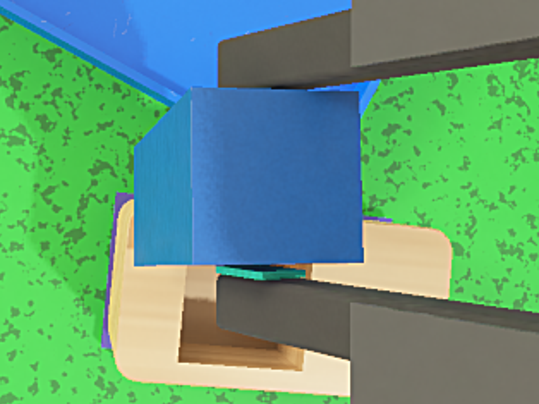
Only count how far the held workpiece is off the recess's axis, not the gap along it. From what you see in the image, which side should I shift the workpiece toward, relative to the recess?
The right
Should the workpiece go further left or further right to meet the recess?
right
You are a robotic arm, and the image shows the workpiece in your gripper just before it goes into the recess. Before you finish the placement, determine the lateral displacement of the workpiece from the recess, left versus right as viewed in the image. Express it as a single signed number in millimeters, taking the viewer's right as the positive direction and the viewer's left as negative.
-14.1 mm
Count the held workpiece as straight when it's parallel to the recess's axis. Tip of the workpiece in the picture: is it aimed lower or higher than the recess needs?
lower
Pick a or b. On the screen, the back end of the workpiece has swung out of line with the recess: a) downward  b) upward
b
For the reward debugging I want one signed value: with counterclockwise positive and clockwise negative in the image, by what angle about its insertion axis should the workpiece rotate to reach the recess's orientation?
-5°
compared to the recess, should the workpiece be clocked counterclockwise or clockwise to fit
clockwise
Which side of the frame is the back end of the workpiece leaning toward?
Right
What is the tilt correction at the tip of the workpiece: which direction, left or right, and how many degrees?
Right, 3°
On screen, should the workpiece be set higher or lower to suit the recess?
lower
